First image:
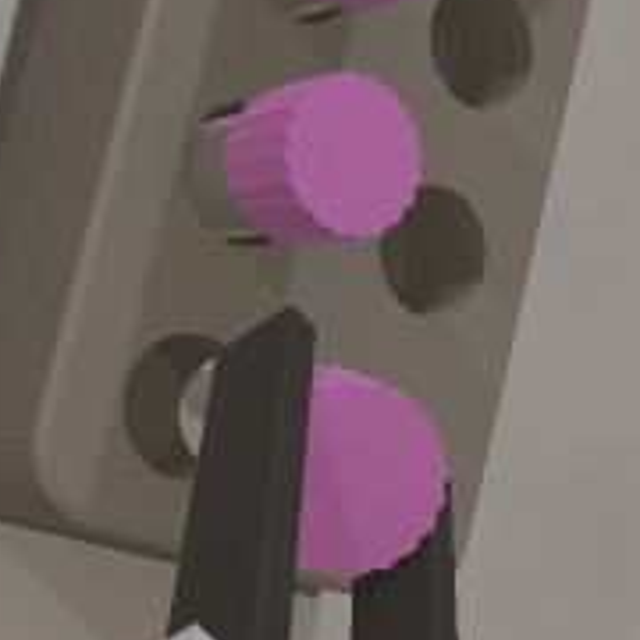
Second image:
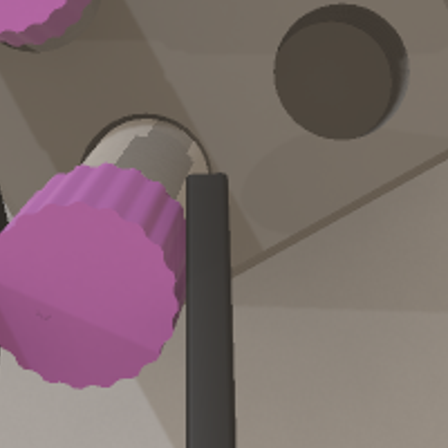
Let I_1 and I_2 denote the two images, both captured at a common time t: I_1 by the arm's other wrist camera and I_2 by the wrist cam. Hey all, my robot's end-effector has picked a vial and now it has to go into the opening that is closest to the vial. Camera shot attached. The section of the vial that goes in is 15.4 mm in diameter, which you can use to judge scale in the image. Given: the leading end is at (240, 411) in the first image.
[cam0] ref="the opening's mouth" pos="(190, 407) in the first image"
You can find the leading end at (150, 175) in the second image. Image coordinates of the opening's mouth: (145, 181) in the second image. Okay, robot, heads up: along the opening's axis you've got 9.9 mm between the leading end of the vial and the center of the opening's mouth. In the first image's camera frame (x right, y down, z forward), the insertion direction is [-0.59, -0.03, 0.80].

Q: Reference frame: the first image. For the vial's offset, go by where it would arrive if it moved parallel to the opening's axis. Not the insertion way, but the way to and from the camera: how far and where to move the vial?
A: 2 mm closer to the camera

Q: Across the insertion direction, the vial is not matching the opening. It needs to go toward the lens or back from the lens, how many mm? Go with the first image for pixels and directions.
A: Toward the lens, 2 mm.

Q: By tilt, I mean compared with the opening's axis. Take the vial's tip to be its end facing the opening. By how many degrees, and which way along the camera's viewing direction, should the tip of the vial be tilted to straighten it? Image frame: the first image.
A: 15° toward the camera

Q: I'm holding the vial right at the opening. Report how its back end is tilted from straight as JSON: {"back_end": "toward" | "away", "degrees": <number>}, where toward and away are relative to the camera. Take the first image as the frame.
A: {"back_end": "toward", "degrees": 15}
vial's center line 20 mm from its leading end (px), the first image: (287, 439)
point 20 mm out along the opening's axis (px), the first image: (272, 410)
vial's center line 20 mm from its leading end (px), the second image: (122, 222)
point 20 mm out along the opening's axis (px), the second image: (133, 181)
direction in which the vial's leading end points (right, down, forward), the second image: [0.10, -0.31, 0.94]
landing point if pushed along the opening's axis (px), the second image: (155, 175)
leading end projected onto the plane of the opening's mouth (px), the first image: (201, 410)

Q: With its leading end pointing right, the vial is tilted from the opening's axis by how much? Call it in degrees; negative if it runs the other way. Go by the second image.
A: 5

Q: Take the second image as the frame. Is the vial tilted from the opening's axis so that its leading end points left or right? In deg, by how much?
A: 5 deg right
